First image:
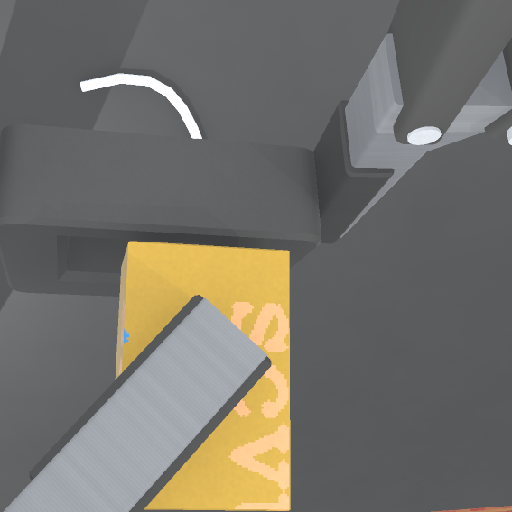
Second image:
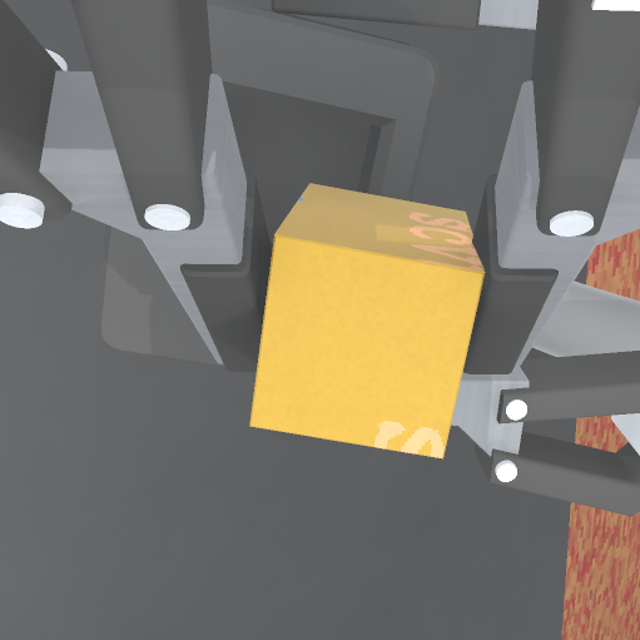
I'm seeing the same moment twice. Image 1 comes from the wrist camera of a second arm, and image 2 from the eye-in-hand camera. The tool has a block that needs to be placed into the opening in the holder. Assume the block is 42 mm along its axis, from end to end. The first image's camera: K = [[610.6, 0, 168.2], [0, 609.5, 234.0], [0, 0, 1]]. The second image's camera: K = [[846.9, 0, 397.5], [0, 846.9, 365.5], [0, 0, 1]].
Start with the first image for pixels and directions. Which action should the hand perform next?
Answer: Swing the block's rear end 2.0 deg right and 8.0 deg closer to the camera, pivoting on its tip. Twist it 2.5 deg clockwise, as seen from its rear end. Shift the block 12.9 mm left and 15.8 mm farther from the camera. Then guide it straight in.
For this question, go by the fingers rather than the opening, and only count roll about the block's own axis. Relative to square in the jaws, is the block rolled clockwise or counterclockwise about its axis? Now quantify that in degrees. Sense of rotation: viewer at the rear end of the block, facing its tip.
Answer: Clockwise, 9.1 deg
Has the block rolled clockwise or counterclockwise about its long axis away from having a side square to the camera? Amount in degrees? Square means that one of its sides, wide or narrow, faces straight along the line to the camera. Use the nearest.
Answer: Clockwise, 9.2 deg
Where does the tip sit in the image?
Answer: (196, 258)
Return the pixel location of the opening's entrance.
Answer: (132, 264)
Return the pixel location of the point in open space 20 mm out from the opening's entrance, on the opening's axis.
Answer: (130, 357)
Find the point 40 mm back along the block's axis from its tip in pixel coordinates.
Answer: (190, 482)
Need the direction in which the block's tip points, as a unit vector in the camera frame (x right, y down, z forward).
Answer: [0.04, -0.98, 0.21]
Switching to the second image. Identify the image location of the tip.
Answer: (374, 272)
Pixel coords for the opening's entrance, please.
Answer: (287, 192)
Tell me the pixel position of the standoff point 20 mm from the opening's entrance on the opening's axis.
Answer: (287, 220)
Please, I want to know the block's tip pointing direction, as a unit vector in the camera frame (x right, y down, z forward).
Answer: [0.01, -0.36, 0.93]
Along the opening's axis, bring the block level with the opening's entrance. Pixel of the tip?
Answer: (372, 266)
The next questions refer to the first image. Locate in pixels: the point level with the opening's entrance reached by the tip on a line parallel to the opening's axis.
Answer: (196, 240)
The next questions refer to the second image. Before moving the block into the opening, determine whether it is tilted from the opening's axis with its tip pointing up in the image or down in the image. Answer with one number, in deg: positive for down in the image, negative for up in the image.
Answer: 2.6
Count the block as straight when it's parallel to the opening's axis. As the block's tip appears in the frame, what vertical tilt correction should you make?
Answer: Tip tilted up
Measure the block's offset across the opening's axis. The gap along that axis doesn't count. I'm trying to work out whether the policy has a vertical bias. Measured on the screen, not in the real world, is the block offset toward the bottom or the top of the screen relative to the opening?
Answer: Bottom
